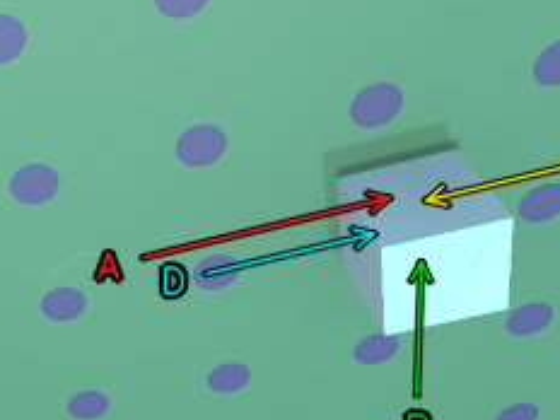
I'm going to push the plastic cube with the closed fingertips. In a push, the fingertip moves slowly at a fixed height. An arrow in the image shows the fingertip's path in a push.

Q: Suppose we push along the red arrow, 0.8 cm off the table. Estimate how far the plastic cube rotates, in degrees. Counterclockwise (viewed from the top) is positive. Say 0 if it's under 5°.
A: -17
